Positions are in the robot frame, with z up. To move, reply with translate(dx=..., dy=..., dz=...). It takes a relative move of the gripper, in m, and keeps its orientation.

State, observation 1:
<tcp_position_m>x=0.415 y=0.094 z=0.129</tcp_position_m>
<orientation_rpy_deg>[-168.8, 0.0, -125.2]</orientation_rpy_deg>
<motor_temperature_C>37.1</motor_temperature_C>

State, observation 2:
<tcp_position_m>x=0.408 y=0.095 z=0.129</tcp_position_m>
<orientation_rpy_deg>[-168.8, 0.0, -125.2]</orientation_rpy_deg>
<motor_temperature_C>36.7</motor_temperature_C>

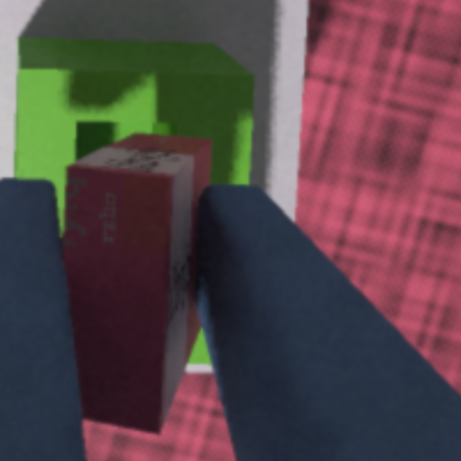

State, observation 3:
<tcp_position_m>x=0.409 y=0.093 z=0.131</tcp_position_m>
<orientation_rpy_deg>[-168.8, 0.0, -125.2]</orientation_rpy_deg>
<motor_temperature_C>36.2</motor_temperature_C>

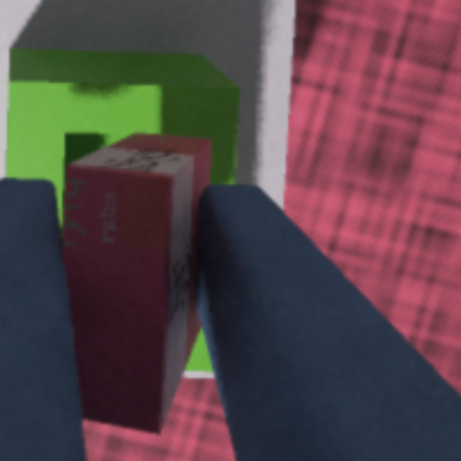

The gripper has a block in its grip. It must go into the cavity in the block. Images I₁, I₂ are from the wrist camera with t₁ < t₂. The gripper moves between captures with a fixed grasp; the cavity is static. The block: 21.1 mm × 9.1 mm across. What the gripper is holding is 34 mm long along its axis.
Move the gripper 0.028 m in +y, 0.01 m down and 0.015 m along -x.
translate(dx=-0.015, dy=0.028, dz=-0.010)
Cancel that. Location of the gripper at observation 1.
x=0.415 y=0.094 z=0.129
